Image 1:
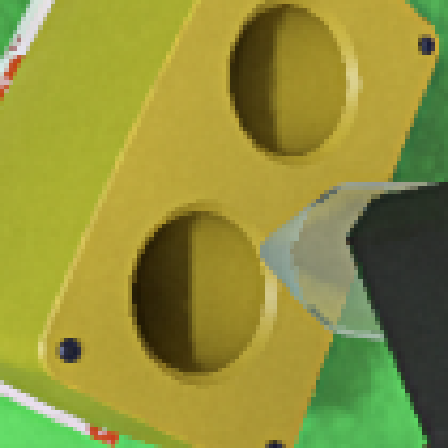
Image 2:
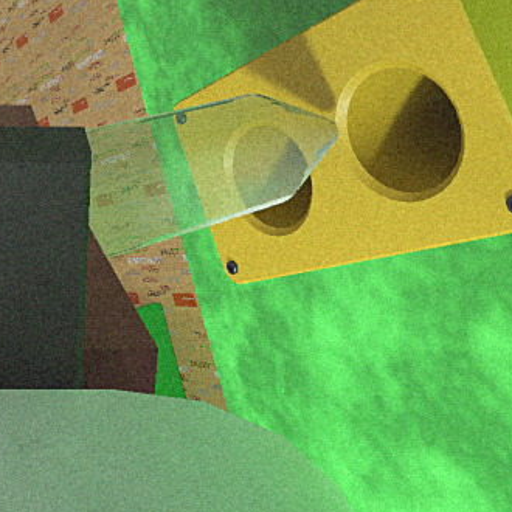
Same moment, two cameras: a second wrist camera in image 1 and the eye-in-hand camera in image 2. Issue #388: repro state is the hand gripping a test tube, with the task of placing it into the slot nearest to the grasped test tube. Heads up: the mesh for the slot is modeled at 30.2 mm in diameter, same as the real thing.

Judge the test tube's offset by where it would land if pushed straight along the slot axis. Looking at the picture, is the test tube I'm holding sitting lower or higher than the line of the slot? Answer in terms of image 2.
higher
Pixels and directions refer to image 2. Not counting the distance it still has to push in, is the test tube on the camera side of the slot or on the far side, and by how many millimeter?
On the far side, 12.0 mm.
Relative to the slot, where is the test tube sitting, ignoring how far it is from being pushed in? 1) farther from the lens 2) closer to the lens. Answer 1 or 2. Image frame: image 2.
1
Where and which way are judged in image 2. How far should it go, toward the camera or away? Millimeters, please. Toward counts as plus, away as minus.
+12.0 mm
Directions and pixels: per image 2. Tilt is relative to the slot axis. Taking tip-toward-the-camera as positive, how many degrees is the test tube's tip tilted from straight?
-2 degrees
